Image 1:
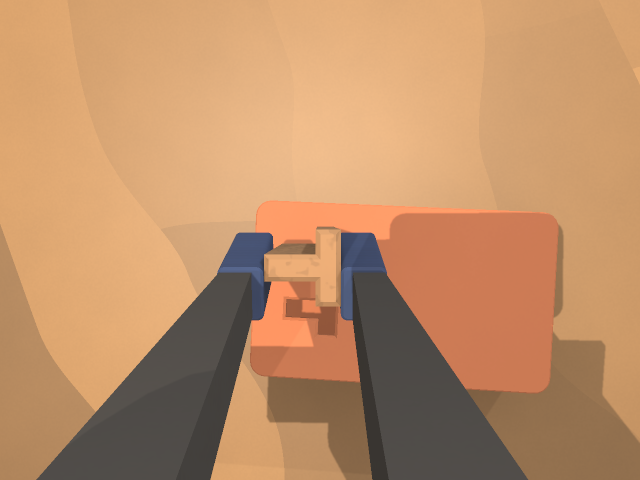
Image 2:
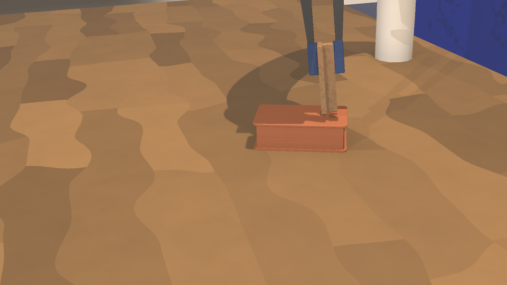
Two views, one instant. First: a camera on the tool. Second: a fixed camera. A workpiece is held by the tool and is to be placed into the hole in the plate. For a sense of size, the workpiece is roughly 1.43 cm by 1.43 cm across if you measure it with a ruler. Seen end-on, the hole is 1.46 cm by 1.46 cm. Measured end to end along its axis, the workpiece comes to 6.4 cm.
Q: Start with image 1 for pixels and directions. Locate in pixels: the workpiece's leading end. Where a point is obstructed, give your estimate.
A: (308, 252)

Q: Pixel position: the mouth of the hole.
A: (310, 309)

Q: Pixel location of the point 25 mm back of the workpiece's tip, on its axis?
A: (306, 257)

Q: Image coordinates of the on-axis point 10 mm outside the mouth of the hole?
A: (307, 314)

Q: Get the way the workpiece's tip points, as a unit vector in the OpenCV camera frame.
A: [0.00, -0.03, 1.00]

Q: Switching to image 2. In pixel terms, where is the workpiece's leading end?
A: (329, 111)

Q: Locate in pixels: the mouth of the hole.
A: (328, 112)

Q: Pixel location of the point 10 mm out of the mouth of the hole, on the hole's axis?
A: (329, 103)

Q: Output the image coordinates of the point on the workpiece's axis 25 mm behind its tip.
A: (327, 85)

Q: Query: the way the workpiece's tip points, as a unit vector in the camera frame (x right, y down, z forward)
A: [0.11, 0.91, 0.40]

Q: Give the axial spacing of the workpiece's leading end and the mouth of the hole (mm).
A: 8

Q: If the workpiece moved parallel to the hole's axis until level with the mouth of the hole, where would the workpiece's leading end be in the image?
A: (329, 119)

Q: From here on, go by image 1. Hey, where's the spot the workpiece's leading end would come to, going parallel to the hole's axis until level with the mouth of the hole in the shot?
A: (310, 251)

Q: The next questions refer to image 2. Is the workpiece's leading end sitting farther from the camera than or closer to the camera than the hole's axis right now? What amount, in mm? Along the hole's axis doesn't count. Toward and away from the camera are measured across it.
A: 17 mm closer

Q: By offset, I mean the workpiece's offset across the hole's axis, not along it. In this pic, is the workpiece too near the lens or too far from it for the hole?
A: Too near

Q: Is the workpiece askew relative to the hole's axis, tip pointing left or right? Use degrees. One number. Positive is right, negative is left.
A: 5

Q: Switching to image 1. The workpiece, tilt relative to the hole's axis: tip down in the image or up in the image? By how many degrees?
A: 0°

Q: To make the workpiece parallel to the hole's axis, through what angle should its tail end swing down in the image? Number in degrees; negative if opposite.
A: 0
